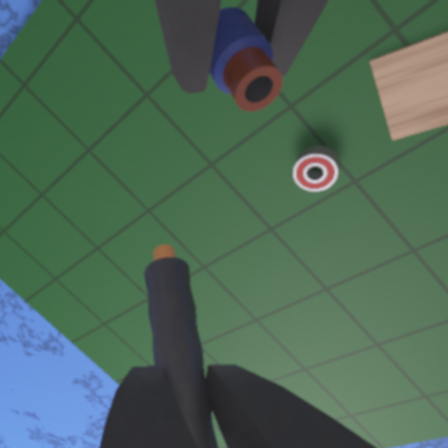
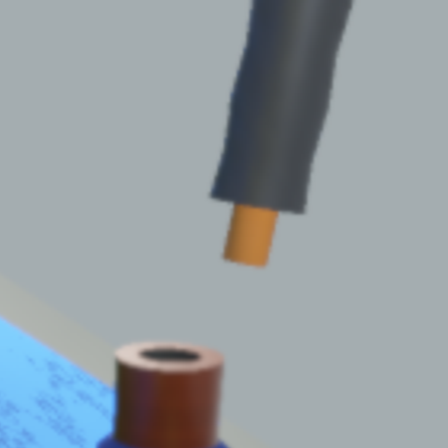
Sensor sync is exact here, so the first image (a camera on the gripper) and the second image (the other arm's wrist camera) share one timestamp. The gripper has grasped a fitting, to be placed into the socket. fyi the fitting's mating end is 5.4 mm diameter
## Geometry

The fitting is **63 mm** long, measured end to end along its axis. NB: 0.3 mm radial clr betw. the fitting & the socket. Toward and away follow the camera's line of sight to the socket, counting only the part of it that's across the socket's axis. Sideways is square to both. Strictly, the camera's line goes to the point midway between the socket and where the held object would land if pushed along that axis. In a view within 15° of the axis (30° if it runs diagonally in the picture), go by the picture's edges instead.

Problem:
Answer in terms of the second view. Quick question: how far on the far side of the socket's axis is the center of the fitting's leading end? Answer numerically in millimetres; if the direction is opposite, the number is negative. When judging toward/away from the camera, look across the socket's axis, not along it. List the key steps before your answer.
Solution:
The second view: tip at x=244, y=262, socket at x=169, y=355
The first view: tip at x=163, y=251, socket at x=258, y=89
Let g be the gap along the axis, d the offset away from the second view's camera, and s the offset to the right in the second view
s ≈ 7.0 mm
In the second view it looks 11.7 mm out along the axis: 0.97 g + 0.25 d - 0.01 s = 11.7
In the first view it looks -39.3 mm across the axis (right is positive): -0.77 d - 0.63 s = -39.3
Solving: g = 0.5 mm, d = 45.3 mm
Final answer: 45.3

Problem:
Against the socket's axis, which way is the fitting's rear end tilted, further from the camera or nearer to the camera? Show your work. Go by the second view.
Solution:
If it were straight, the fitting would be seen about 79° from end-on
It's seen about 85° from end-on
Its rear end leans 85 - 79 = 6° further from the camera, so its tip points nearer to the camera
Final answer: Further

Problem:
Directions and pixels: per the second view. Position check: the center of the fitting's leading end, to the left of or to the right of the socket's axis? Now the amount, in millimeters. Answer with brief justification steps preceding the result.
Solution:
Tip at x=244, y=262, socket at x=169, y=355
Gap along the axis ≈ 0.6 mm
Pushed straight in, it lands at x=243, y=267
Its miss has a component of 66.4 px to the right
Scale that way ≈ 9.5 px/mm
Offset = 66.4 / 9.5 = 7.0 mm
Final answer: 7.0 mm right
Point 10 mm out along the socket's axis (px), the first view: x=276, y=116
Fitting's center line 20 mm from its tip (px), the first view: x=172, y=313
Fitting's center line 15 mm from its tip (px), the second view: x=271, y=139
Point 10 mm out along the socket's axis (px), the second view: x=176, y=248
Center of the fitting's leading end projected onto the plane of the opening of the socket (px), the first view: x=163, y=249
